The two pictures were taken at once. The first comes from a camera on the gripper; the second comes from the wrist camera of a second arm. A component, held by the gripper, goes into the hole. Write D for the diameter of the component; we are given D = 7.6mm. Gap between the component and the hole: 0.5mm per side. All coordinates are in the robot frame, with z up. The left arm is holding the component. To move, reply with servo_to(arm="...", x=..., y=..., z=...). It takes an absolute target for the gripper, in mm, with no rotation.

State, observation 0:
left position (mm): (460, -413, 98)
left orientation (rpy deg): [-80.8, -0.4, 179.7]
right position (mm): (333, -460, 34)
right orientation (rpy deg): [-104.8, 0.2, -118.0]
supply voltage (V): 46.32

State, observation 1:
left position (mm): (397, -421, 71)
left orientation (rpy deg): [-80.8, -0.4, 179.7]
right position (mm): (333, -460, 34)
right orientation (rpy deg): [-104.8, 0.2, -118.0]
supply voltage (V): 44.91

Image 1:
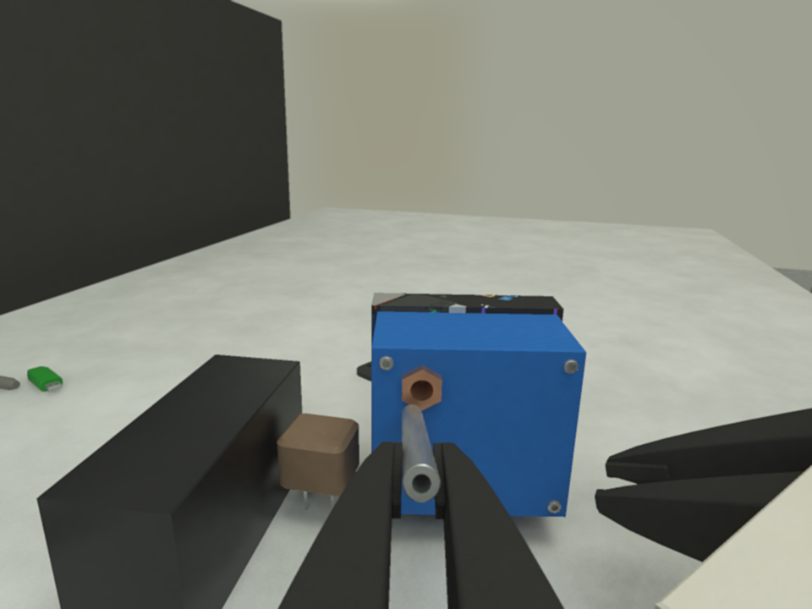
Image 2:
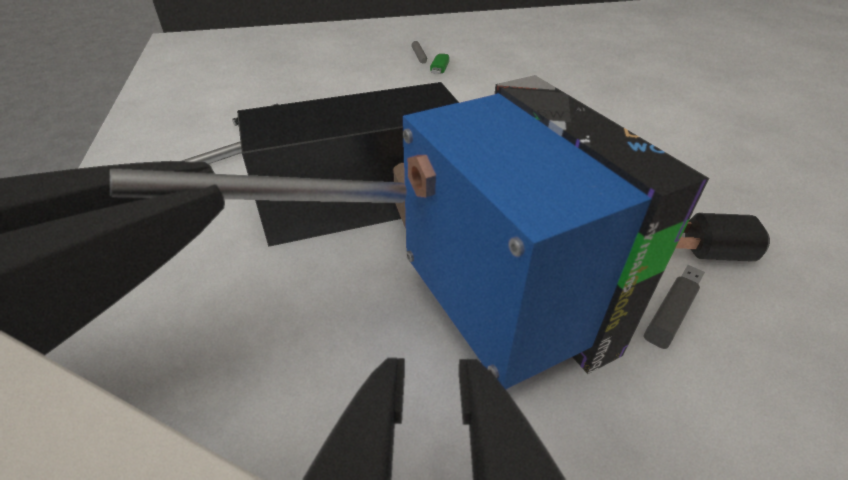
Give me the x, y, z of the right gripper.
(333, -460, 34)
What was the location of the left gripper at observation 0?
(460, -413, 98)
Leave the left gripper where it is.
servo_to(arm="left", x=397, y=-421, z=71)
